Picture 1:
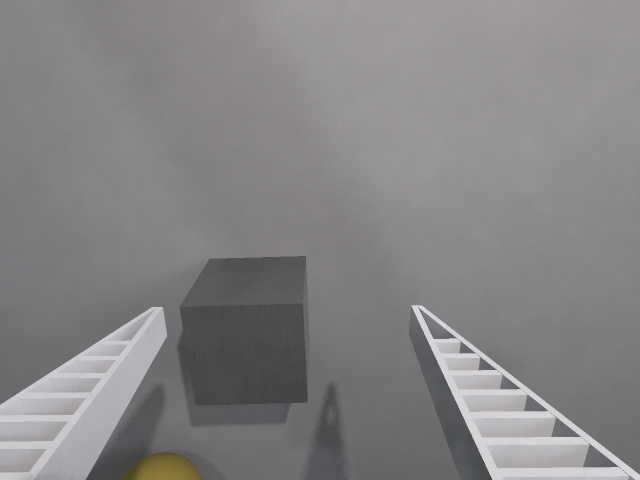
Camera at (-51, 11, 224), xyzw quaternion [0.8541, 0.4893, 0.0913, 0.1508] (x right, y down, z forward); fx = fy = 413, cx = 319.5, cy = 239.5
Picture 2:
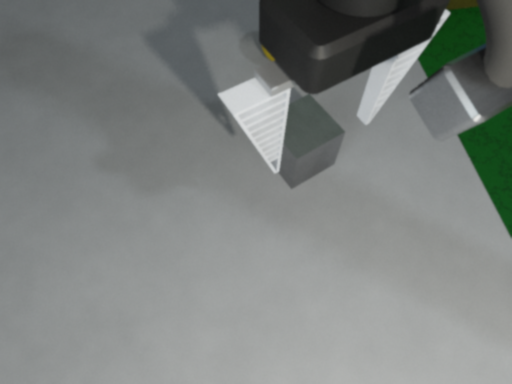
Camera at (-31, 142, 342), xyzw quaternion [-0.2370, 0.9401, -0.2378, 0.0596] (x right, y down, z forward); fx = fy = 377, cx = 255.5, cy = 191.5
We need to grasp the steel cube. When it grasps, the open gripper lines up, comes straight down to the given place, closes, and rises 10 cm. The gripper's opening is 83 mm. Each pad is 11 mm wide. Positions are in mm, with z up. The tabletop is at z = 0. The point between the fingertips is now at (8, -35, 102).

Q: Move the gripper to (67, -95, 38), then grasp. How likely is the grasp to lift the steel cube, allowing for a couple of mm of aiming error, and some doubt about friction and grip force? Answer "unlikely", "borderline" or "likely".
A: unlikely

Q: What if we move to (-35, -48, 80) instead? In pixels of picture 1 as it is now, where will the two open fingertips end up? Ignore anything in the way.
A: (84, 216) and (314, 215)

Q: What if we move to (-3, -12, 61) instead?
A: (226, 224) and (426, 223)

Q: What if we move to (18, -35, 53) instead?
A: (216, 281) and (398, 280)

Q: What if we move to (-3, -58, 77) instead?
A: (123, 291) and (333, 290)
